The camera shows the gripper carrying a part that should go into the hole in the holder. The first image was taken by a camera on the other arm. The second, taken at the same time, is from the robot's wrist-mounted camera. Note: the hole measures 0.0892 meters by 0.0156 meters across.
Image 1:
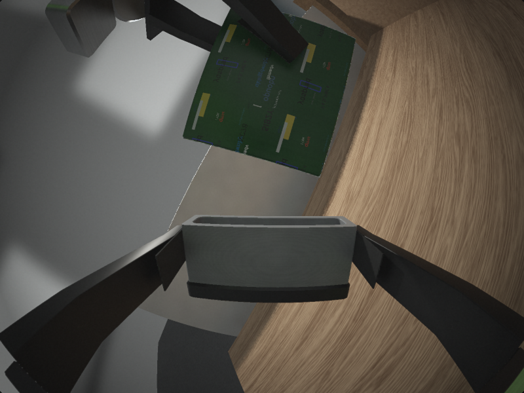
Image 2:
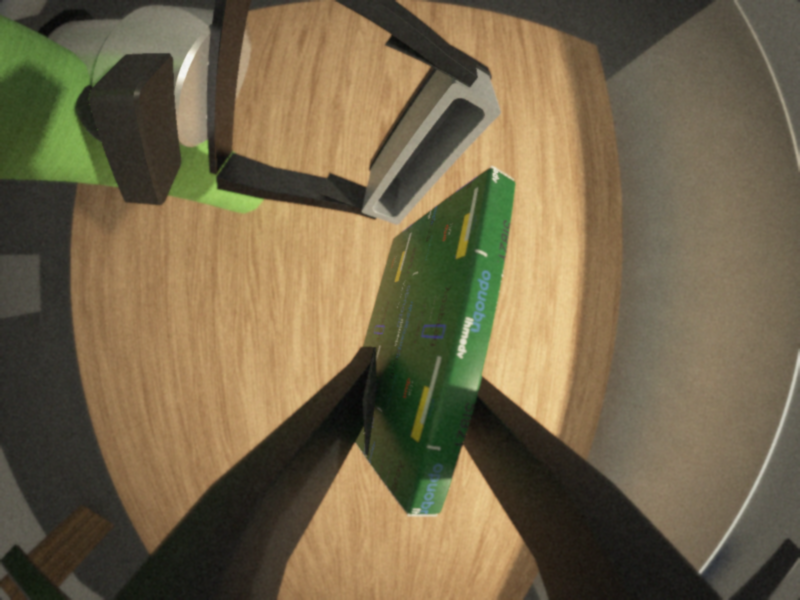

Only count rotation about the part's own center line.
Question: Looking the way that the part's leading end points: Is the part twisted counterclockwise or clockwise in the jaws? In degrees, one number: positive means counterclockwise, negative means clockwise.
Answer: -21
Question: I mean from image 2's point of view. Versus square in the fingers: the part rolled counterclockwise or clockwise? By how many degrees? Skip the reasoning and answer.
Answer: Clockwise, 21 degrees
